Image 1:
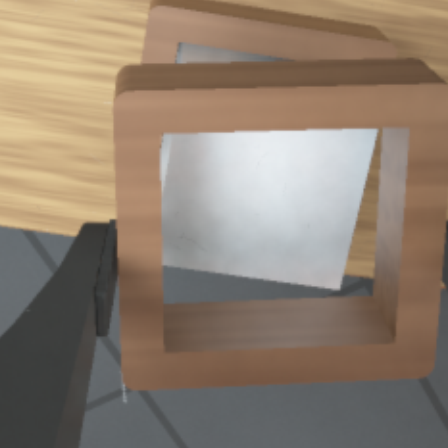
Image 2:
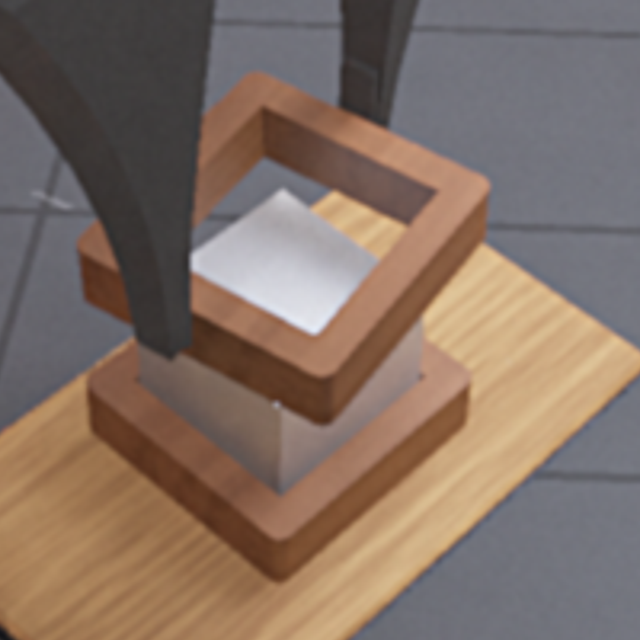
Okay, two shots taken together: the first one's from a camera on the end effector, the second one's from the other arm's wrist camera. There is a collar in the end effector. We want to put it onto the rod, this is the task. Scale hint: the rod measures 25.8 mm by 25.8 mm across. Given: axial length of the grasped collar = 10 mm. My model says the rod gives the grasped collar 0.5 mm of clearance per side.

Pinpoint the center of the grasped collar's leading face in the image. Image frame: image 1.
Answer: (270, 203)
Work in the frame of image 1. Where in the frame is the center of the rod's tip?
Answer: (263, 189)
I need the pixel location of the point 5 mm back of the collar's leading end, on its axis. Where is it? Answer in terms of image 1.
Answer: (276, 223)
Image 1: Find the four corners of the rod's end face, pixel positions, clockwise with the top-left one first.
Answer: (182, 81), (382, 112), (339, 289), (150, 263)
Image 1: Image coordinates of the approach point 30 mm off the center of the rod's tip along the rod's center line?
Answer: (296, 330)
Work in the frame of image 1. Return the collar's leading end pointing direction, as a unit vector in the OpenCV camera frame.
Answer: [-0.06, -0.26, 0.96]
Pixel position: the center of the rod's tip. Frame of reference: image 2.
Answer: (282, 293)
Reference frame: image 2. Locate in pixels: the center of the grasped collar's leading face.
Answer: (288, 266)
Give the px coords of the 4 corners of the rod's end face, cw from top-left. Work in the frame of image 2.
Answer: (135, 294), (282, 190), (426, 292), (281, 408)
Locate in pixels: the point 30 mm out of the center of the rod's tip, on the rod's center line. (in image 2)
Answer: (284, 122)
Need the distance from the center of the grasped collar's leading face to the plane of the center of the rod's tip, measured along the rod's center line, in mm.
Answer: 6.0 mm
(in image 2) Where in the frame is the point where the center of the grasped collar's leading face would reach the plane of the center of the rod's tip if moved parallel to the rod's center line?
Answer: (288, 298)
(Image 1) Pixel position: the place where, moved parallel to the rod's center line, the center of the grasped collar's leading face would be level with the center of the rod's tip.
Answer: (265, 182)
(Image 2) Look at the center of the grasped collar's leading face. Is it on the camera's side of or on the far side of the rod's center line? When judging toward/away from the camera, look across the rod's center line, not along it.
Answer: Camera's side
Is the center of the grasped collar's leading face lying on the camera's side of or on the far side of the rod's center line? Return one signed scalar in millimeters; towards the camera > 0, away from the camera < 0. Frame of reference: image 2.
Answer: 0.7
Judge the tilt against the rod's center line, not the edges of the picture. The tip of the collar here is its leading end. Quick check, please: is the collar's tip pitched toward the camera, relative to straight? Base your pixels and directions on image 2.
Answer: No
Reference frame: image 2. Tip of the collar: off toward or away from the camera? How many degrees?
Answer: Away, 2°
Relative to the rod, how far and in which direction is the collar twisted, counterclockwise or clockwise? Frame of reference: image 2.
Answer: It's twisted 10° counterclockwise.
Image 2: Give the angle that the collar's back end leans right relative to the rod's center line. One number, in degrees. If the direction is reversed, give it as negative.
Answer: -1
